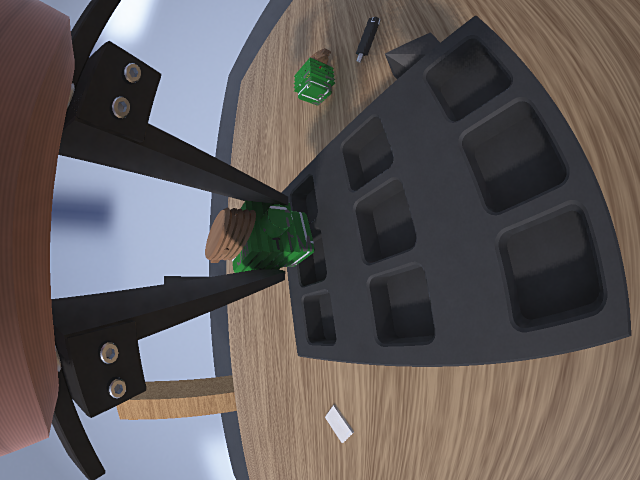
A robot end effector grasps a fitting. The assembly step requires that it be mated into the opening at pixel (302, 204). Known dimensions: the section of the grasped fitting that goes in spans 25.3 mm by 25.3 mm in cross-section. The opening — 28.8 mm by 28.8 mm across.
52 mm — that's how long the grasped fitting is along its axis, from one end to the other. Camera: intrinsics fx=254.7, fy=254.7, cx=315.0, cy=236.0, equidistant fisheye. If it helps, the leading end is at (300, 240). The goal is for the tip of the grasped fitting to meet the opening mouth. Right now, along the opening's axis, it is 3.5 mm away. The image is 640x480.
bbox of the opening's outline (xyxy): [289, 172, 317, 233]
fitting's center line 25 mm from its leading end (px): (261, 238)
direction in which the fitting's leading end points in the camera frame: [0.81, 0.04, 0.59]
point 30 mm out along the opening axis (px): (256, 197)
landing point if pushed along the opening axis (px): (305, 240)
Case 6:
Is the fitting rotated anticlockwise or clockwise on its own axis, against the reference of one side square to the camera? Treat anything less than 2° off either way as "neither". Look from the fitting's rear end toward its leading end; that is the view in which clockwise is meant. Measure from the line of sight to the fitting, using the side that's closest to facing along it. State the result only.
anticlockwise
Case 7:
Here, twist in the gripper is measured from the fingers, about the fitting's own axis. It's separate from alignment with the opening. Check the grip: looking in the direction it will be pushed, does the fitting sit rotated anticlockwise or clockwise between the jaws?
It sits rotated anticlockwise between the jaws.
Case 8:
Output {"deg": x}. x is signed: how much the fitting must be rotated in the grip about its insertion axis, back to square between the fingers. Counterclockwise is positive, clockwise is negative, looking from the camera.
{"deg": -27}
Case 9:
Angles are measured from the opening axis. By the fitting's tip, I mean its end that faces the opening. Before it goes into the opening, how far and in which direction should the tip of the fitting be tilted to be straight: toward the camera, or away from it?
3° toward the camera
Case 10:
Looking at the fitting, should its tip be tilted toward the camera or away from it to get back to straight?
toward
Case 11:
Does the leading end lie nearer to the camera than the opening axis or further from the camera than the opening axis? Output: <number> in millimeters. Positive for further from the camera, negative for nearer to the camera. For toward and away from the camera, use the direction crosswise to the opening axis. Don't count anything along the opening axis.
-8.1
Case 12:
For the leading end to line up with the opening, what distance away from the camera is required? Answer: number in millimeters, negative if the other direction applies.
8.1
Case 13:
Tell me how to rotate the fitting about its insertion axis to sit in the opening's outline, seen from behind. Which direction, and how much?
Clockwise, 7 degrees
